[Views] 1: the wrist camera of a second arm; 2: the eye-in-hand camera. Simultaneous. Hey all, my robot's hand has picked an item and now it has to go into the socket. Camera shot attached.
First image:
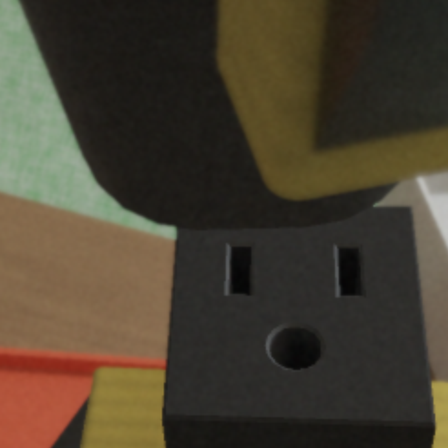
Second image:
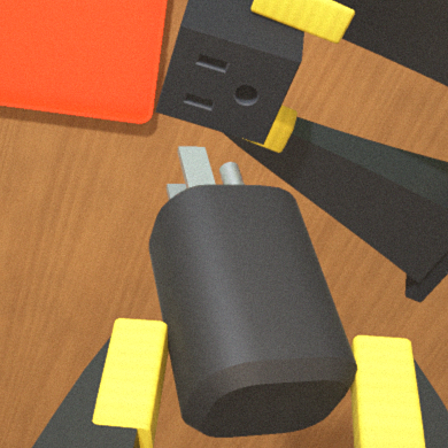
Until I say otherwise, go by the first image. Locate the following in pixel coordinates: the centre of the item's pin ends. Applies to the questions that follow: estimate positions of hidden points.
[253, 142]
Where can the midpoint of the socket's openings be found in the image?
[294, 303]
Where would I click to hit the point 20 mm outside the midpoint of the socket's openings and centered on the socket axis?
[297, 184]
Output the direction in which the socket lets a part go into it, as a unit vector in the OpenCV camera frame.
[0.10, 0.68, 0.72]
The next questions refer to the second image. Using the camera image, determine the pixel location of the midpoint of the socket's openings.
[224, 88]
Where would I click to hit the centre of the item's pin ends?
[205, 167]
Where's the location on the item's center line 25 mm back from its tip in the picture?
[228, 250]
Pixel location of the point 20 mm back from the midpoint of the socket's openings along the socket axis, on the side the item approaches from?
[214, 137]
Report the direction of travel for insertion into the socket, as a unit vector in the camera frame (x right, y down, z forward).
[0.19, -0.71, 0.68]
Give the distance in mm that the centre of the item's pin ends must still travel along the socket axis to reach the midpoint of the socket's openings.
26.0 mm
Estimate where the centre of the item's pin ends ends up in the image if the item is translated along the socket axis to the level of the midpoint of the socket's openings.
[219, 101]
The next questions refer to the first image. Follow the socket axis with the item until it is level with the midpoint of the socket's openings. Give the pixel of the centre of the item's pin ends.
[255, 302]
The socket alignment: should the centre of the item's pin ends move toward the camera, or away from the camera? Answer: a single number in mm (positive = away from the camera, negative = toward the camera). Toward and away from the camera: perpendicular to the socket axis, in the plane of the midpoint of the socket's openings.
-0.1
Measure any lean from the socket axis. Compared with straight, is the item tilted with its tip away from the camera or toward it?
It's tilted with its tip away from the camera.
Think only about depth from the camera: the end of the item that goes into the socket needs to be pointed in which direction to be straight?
Toward the camera
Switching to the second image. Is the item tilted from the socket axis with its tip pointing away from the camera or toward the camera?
toward
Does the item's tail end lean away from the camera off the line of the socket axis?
yes
